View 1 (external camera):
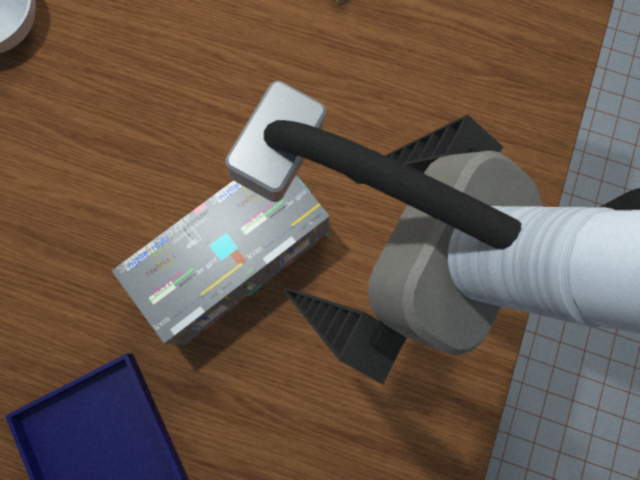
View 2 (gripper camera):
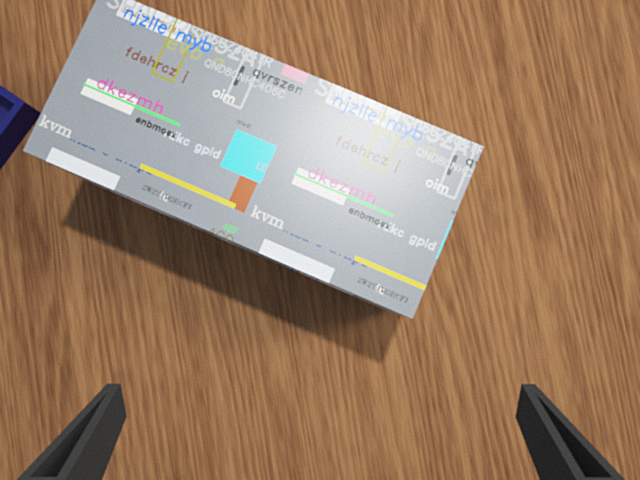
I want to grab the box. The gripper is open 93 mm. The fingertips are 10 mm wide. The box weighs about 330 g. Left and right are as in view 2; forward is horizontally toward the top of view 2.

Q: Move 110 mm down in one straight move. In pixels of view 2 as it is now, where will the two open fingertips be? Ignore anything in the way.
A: (212, 351) and (429, 351)

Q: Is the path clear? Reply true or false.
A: true

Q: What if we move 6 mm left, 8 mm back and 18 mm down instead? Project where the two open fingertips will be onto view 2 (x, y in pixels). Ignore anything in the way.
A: (124, 419) and (473, 419)

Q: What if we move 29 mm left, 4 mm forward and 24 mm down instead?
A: (49, 367) and (382, 367)

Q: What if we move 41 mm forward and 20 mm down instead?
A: (153, 234) and (488, 234)

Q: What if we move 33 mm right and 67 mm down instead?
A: (282, 363) and (546, 364)

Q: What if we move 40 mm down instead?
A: (168, 375) and (473, 375)

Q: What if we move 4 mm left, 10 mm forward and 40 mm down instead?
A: (156, 342) and (458, 342)
